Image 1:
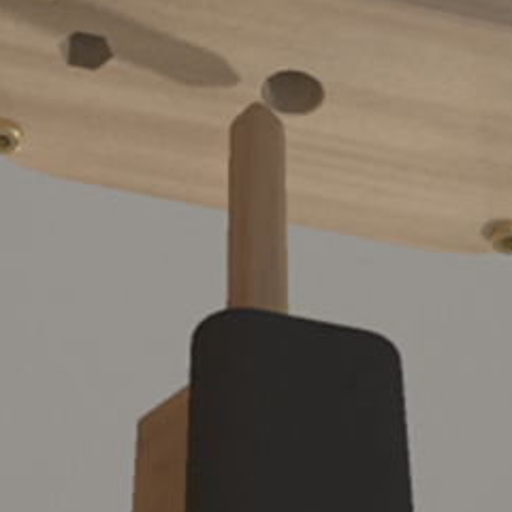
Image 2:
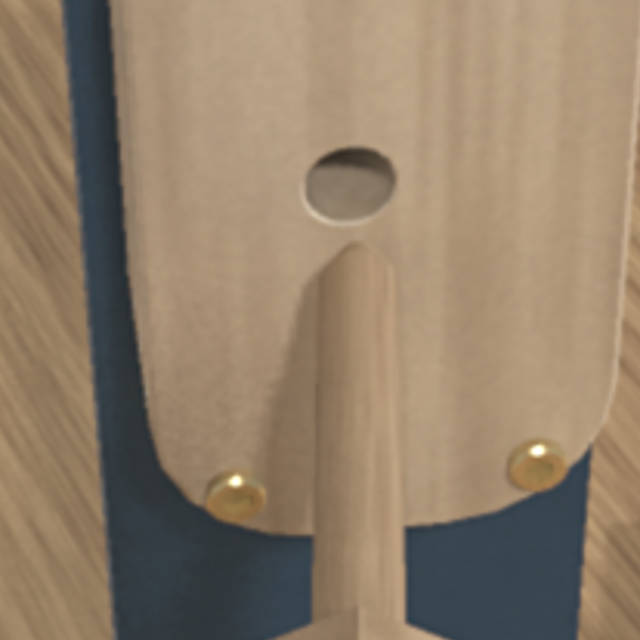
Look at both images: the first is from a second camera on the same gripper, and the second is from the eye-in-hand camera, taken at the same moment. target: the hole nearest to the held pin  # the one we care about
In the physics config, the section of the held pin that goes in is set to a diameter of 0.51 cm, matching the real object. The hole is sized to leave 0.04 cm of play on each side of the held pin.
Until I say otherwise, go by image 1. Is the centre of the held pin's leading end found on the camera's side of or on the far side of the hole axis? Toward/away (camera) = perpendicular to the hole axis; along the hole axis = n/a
Camera's side
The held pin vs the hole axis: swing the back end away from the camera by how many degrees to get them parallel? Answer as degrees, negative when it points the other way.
+8
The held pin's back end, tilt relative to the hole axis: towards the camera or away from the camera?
Towards
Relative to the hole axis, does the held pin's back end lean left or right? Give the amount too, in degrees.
2 deg right
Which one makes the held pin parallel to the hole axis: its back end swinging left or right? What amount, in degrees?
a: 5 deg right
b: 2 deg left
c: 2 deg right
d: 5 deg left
b
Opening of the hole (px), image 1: [291, 93]
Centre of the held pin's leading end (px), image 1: [257, 110]
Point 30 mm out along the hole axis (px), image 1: [283, 356]
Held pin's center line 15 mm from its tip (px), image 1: [257, 219]
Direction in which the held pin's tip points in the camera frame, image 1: [0.00, -0.66, 0.75]
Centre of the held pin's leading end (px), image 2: [358, 253]
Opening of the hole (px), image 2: [350, 186]
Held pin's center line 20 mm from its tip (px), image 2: [358, 468]
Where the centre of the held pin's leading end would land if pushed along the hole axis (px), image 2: [351, 226]
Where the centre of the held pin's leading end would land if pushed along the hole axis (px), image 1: [258, 87]
